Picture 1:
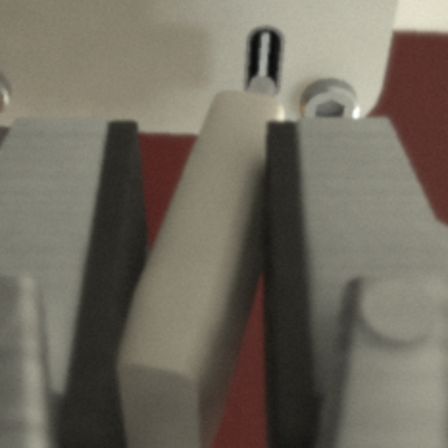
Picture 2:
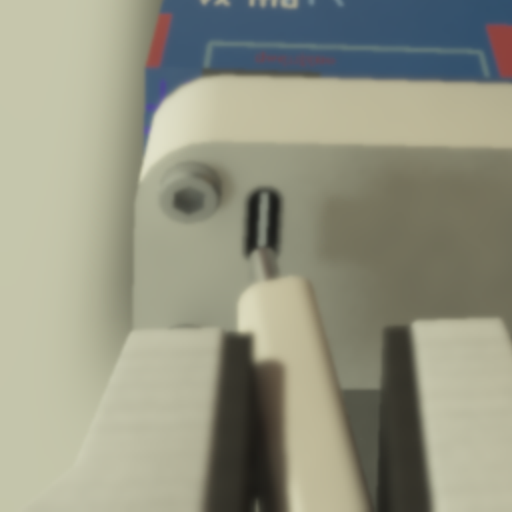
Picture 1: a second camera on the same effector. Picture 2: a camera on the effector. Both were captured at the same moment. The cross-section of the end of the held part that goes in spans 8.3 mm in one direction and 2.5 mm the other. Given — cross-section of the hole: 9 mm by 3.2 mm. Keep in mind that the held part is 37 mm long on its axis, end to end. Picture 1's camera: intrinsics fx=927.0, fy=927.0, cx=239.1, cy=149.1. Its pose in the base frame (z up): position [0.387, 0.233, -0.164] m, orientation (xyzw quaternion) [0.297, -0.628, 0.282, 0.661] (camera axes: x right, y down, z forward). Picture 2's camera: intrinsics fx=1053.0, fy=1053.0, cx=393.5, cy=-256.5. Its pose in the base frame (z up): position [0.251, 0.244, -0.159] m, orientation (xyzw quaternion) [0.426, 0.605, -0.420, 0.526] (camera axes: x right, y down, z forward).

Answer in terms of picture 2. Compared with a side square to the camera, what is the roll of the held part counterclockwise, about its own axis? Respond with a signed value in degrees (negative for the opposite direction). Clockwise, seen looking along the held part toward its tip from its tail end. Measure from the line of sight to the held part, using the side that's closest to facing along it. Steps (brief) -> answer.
Across its tip, its midline runs from (248, 283) to (274, 278)
Square to the camera, that would run from (249, 284) to (274, 276)
So it's rolled about 9° clockwise
Answer: -9
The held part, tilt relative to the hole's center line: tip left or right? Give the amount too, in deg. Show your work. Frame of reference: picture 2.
Tip at (261, 280)
20 mm back along its center line: (305, 478)
If it were straight, that would be at (249, 480)
The difference has a component of 55.3 px right
At about 12.93 px/mm, that's 55.3 / 12.93 = 4.3 mm
Its tail end leans asin(4.3 / 20) = 12° that way, so its tip points left
Answer: 12 deg left
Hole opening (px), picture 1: (263, 64)
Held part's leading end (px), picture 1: (262, 108)
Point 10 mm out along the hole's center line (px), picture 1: (265, 125)
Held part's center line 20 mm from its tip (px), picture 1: (216, 250)
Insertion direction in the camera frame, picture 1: [0.00, -0.66, 0.75]
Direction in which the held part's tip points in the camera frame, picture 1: [0.21, -0.62, 0.75]
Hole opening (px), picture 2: (262, 226)
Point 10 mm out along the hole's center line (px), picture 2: (257, 303)
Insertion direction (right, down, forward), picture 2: [-0.07, -0.28, 0.96]
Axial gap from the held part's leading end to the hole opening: 7.3 mm
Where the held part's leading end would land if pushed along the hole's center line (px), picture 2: (265, 225)
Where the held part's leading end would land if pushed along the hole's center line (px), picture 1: (261, 64)
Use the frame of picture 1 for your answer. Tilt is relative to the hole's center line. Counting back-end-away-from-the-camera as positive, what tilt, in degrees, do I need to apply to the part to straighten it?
2 degrees
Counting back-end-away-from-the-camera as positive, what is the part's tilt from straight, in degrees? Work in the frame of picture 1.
-2 degrees
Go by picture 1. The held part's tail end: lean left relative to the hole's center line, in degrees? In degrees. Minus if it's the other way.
12
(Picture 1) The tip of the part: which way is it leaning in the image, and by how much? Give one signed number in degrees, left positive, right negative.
-12°
